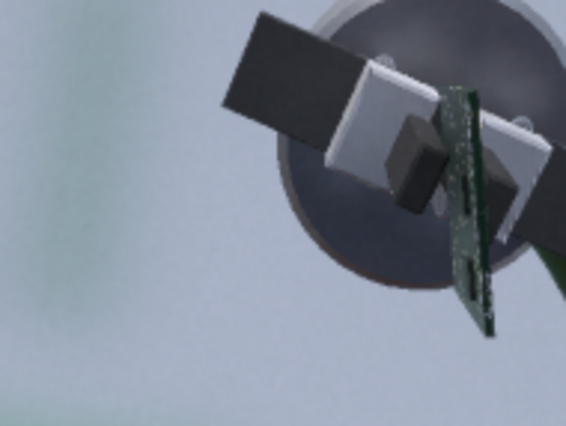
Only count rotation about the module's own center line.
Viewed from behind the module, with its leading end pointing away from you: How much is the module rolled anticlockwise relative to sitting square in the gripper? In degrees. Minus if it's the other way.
-30.6
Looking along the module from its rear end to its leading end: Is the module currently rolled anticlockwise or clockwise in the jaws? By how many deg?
30.6° clockwise
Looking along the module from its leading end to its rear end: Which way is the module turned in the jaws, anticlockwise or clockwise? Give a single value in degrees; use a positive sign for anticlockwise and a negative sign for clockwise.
30.6
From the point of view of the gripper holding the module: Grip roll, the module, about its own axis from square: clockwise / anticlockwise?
clockwise
